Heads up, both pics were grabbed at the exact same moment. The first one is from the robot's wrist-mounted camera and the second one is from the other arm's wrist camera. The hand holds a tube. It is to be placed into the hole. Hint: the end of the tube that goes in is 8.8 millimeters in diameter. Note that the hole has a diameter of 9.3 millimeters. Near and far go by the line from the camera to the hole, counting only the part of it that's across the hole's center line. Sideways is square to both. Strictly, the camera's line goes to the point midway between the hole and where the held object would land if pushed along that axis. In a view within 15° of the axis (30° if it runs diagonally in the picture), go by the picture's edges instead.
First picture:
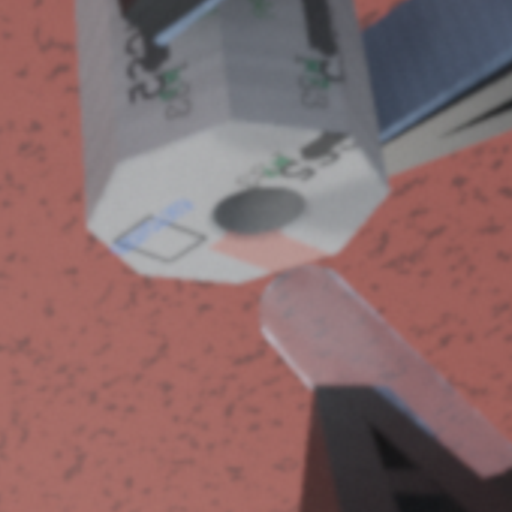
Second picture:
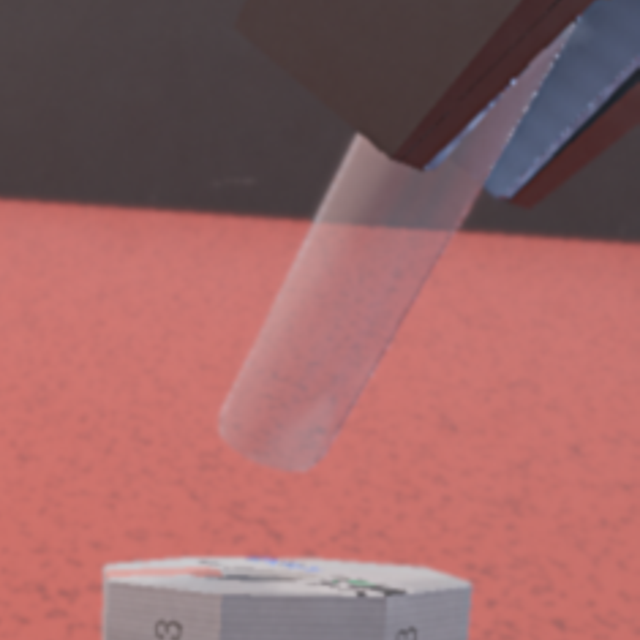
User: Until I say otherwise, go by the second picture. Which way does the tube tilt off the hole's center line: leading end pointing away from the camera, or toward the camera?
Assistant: away

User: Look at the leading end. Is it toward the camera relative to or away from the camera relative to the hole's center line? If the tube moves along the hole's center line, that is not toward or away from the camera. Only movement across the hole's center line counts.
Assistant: toward

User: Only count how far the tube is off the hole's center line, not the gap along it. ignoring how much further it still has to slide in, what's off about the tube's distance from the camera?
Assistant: it's too close

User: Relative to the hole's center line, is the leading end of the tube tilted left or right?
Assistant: left

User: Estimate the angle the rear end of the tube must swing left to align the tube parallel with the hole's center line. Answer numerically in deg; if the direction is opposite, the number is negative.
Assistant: 22
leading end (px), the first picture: (298, 302)
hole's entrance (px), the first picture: (259, 214)
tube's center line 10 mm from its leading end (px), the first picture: (347, 354)
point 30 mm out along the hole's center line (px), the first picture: (294, 493)
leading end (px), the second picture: (267, 443)
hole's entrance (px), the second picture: (251, 574)
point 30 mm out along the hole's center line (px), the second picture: (271, 211)
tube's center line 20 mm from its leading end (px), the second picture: (395, 203)
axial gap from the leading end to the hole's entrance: 11.1 mm
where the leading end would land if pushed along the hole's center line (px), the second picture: (259, 578)
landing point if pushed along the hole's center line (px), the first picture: (284, 205)

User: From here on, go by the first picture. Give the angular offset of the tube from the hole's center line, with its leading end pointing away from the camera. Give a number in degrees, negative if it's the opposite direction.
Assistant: 28

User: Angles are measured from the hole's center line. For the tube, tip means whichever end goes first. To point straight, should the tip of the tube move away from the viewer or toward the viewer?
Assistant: toward
